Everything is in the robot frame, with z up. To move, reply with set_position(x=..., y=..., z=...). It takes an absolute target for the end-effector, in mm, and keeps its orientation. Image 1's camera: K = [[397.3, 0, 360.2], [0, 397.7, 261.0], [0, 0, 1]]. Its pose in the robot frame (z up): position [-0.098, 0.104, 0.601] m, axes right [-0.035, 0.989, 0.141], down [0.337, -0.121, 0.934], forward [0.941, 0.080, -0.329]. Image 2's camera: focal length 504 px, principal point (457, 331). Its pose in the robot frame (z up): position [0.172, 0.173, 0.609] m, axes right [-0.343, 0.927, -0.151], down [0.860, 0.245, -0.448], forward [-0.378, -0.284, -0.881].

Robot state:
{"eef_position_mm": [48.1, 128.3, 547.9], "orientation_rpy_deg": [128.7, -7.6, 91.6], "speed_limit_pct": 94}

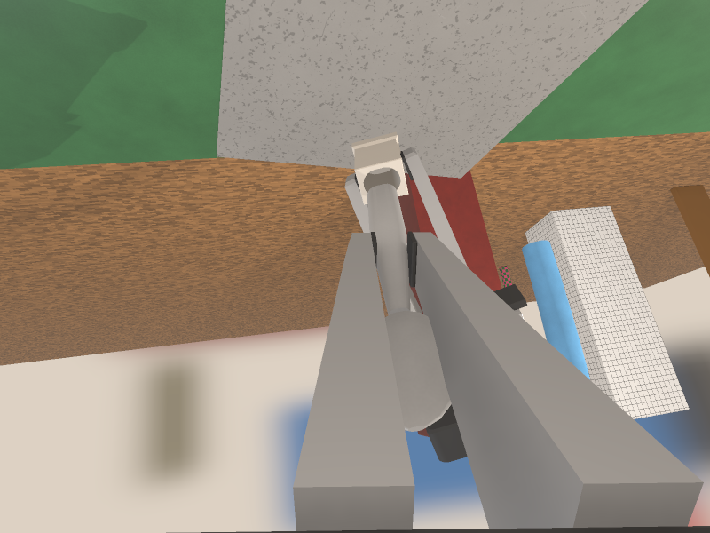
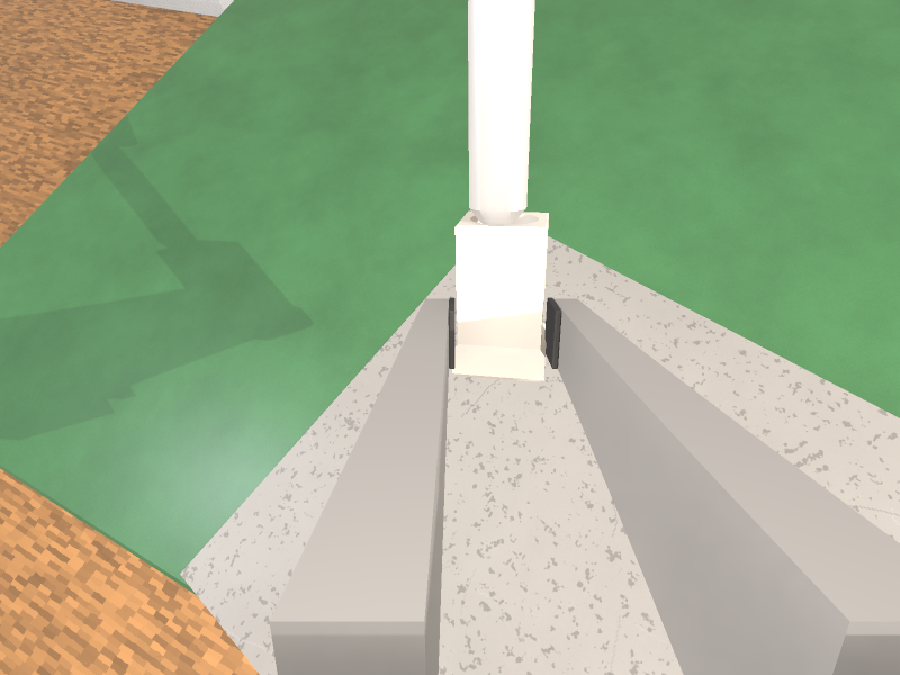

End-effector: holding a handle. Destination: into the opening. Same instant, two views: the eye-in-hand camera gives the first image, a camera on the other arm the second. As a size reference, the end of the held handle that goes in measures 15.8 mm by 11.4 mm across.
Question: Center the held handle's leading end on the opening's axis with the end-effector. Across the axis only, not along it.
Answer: set_position(x=43.9, y=128.7, z=544.6)
